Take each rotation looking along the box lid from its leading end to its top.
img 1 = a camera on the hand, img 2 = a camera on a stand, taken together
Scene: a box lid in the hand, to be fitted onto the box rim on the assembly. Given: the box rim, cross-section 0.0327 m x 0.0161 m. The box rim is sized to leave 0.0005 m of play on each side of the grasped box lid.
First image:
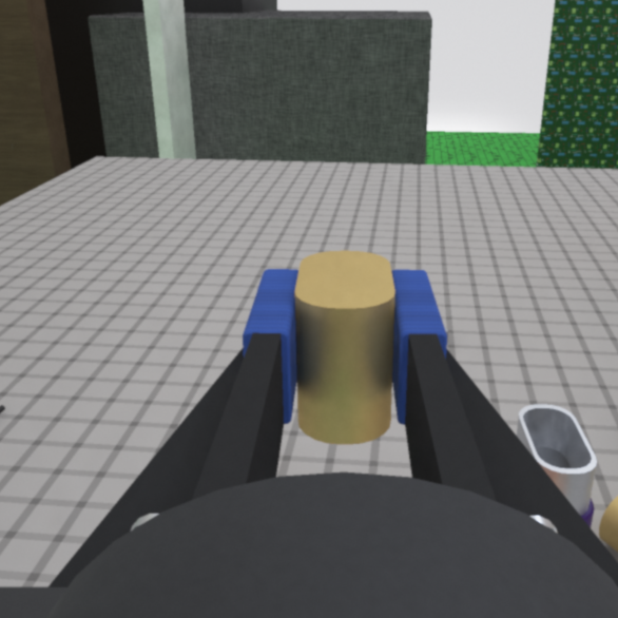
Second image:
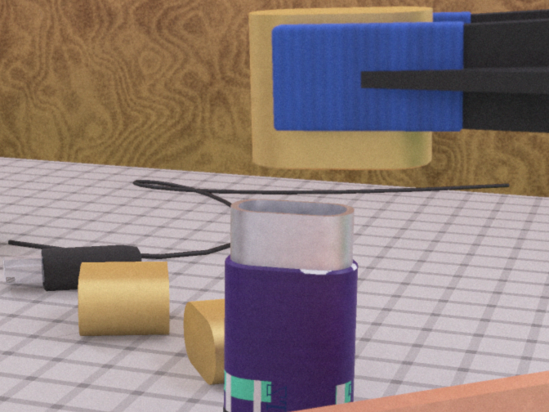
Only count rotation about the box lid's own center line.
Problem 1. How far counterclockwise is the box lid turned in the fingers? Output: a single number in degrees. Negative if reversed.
0
